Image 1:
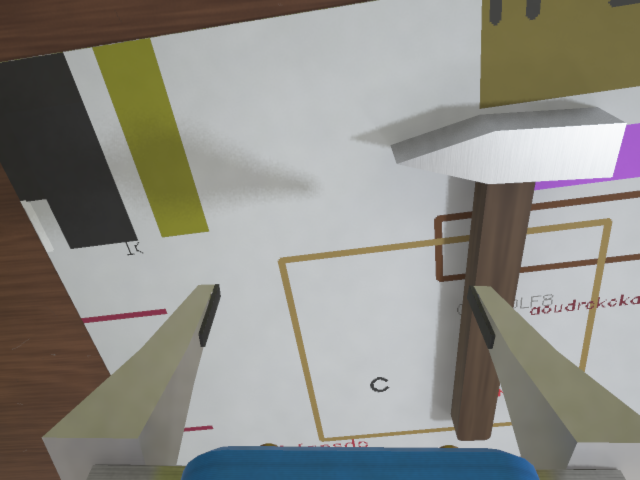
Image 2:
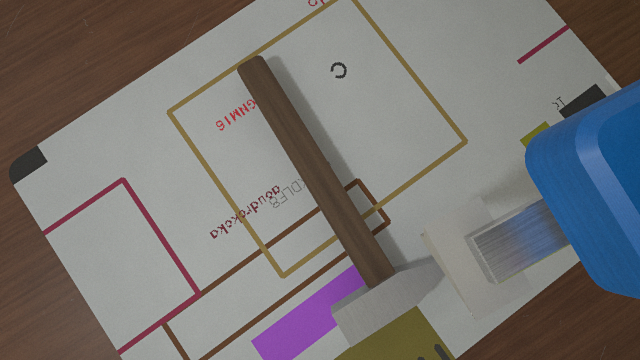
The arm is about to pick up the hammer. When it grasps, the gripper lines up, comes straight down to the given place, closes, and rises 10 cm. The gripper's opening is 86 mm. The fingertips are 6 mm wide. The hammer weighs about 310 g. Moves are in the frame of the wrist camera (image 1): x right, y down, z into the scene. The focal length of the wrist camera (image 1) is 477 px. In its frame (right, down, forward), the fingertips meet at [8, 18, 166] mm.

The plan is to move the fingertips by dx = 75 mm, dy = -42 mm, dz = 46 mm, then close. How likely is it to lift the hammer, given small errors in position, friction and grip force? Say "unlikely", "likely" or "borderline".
likely

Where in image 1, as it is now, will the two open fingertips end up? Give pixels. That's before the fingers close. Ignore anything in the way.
[410, 184] and [604, 185]

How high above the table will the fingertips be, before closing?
8 mm
